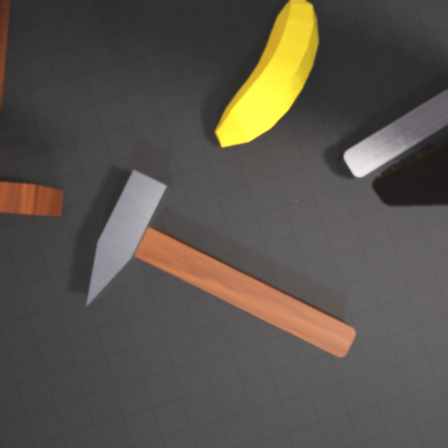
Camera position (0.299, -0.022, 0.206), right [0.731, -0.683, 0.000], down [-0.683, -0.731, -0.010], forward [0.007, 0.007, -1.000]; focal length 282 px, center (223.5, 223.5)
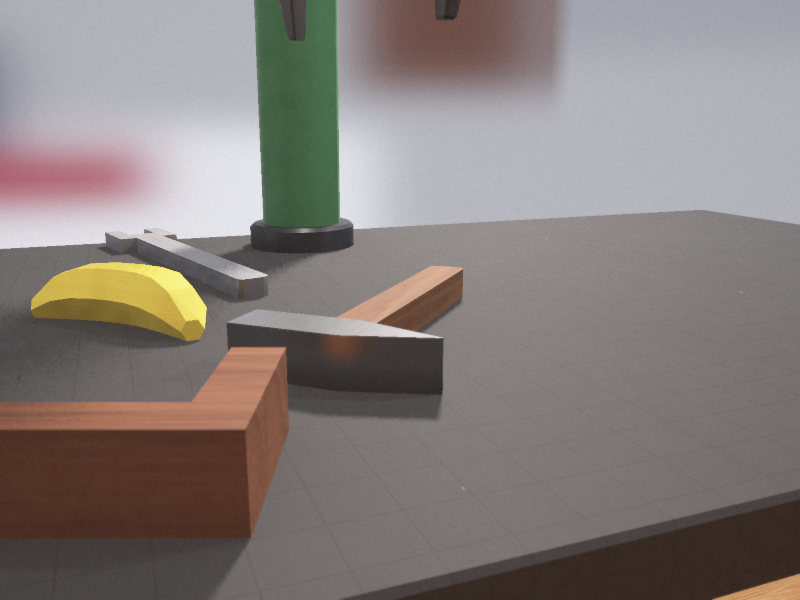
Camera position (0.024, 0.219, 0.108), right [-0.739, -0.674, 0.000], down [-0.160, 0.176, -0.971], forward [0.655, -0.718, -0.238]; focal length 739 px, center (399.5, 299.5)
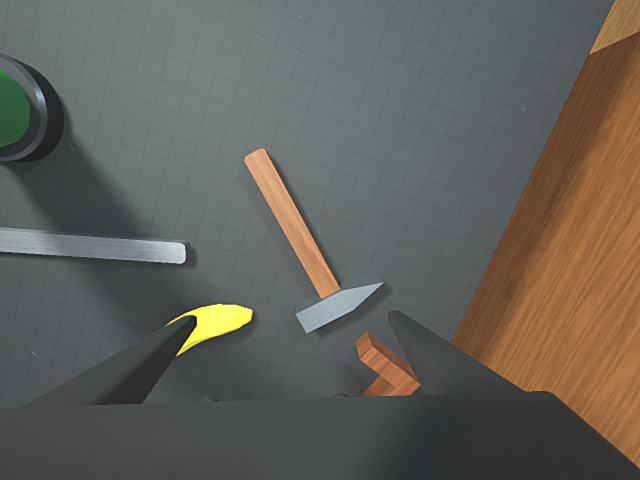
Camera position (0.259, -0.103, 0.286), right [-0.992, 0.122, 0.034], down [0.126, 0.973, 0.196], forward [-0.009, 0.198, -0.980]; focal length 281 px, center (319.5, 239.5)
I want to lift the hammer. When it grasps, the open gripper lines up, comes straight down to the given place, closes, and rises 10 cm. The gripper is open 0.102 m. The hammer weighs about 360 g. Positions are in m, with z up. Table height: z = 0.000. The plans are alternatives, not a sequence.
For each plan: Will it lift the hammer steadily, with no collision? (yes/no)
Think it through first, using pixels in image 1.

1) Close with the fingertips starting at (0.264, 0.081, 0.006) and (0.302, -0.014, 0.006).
Open fingertips: (89, 154) and (219, 214)
Their height above the table: 0.006 m
Way in: clear.
The fingers overlap it by 0.017 m from their tips.
Width at the pads: 0.023 m
Once gripped, the pads press on it head-on.
Weight: about 360 g
Center of mass: (142, 235), 0.037 m horizontally from the middle of where it's gripped
The pads can hold that.
Answer: yes

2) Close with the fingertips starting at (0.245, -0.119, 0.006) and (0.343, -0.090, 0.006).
Open fingertips: (262, 378) and (334, 253)
Their height above the table: 0.006 m
Way in: clear.
The fingers overlap it by 0.012 m from their tips.
Width at the pads: 0.021 m
Once gripped, the pads press on it head-on.
Weight: about 360 g
Center of mass: (142, 235), 0.123 m horizontally from the middle of where it's gripped
That's more twist than the pads can resist.
Answer: no

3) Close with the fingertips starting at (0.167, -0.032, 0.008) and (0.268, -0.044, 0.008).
Open fingertips: (95, 366) and (213, 279)
Their height above the table: 0.008 m
Way in: a finger hits the hammer at (216, 275).
Answer: no

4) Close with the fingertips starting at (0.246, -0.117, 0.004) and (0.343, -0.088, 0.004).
Open fingertips: (260, 375) and (332, 251)
Their height above the table: 0.004 m
Way in: clear.
The fingers overlap it by 0.014 m from their tips.
Width at the pads: 0.021 m
Once gripped, the pads press on it about 5° from head-on.
Weight: about 360 g
Center of mass: (142, 235), 0.122 m horizontally from the middle of where it's gripped
That's more twist than the pads can resist.
Answer: no

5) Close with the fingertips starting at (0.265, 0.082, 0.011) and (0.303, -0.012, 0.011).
Open fingertips: (85, 150) and (218, 212)
Their height above the table: 0.011 m
Way in: clear.
The fingers overlap it by 0.013 m from their tips.
Width at the pads: 0.023 m
Once gripped, the pads press on it head-on.
Weight: about 360 g
Center of mass: (142, 235), 0.038 m horizontally from the middle of where it's gripped
The pads can hold that.
Answer: yes
